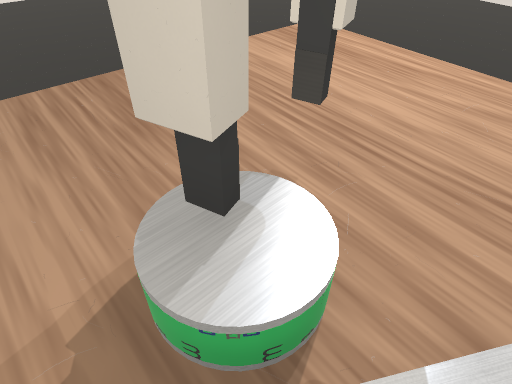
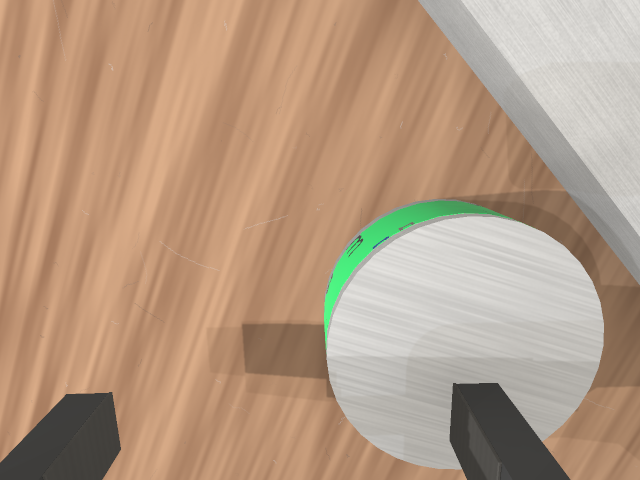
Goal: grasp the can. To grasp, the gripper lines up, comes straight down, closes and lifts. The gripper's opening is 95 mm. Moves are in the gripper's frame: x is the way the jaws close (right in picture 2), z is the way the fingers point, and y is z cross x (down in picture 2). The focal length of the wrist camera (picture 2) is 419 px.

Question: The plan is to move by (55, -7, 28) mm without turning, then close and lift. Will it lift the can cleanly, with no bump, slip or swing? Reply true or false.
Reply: true

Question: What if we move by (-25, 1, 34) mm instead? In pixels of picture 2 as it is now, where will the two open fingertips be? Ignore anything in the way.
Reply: (90, 364) and (352, 357)

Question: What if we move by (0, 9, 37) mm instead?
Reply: (165, 376) and (418, 370)

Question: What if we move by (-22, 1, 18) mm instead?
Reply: (74, 388) and (366, 380)
